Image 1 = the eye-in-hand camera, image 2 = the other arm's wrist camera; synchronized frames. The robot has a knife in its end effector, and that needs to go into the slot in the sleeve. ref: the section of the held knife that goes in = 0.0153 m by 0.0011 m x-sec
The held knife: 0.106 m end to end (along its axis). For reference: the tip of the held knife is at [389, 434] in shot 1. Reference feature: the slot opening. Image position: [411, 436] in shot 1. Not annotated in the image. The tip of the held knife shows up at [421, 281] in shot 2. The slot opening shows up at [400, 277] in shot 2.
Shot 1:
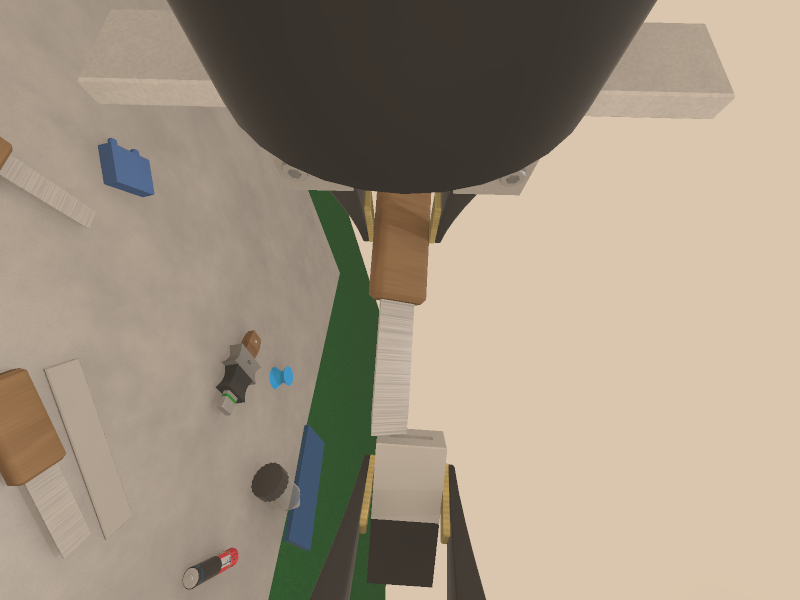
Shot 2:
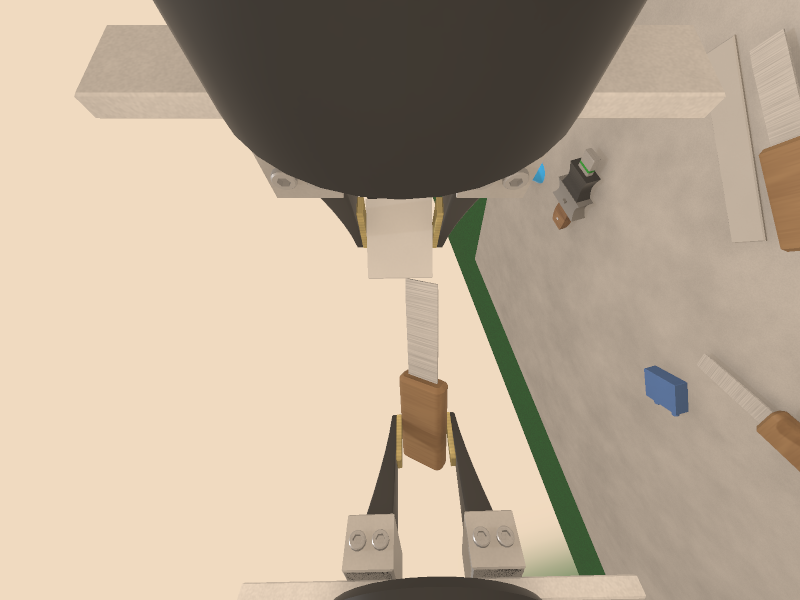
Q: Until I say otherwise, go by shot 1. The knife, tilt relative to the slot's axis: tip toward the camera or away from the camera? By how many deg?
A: Toward, 20°

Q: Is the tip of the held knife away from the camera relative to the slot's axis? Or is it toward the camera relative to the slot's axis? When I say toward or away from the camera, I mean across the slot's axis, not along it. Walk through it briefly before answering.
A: Shot 1: tip at [389, 434], slot at [411, 436]
Shot 2: tip at [421, 281], slot at [400, 277]
Let g be the gap along the axis, d the offset away from shot 1's camera, and s the offset to the right in shot 1
s ≈ -8.3 mm
In shot 1 it looks -0.2 mm out along the axis: 0.85 g + 0.53 d + 0.02 s = -0.2
In shot 2 it looks 1.5 mm out along the axis: 1.0 g - 0.04 d = 1.5
Solving: g = 1.4 mm, d = -2.3 mm
Answer: Toward

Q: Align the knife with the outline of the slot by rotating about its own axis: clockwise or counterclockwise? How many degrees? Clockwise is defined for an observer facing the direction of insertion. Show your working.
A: Across its tip, its midline runs from [371, 436] to [405, 433]
Matched to the slot, that would run from [369, 433] to [408, 436]
So it's rolled about 30° counterclockwise
Answer: Clockwise, 30°

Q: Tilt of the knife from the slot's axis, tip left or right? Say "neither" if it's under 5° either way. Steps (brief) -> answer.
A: Tip at [389, 434]
50 mm back along its center line: [397, 302]
If it were straight, that would be at [399, 302]
The difference has a component of 3.2 px left
At about 2.69 px/mm, that's 3.2 / 2.69 = 1.2 mm
Its tail end leans asin(1.2 / 50) = 1° that way, so its tip points right
Answer: neither

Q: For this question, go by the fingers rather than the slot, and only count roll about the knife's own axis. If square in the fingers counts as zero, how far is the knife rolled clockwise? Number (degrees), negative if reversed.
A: -31
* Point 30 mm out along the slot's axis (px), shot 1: [417, 361]
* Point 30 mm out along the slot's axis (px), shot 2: [402, 348]
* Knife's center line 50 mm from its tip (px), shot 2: [423, 377]
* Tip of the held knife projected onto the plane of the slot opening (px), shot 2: [421, 277]
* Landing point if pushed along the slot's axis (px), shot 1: [388, 438]

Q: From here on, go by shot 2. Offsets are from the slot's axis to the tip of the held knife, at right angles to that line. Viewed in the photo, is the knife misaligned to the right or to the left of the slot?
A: Right

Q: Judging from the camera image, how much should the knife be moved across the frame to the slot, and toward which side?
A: 8.4 mm toward the left
